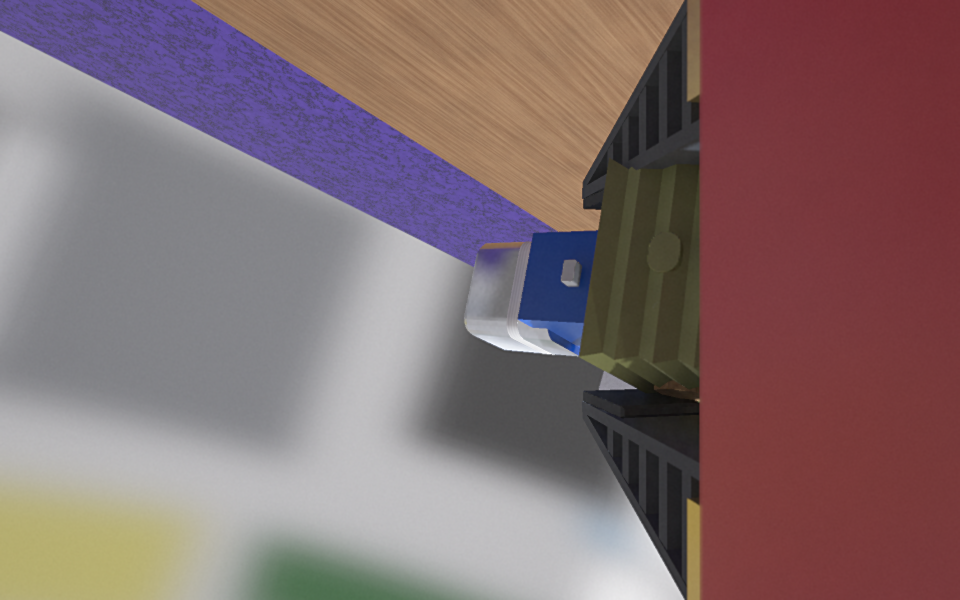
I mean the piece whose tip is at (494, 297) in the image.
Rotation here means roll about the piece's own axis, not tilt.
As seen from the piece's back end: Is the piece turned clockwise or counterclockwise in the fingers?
clockwise
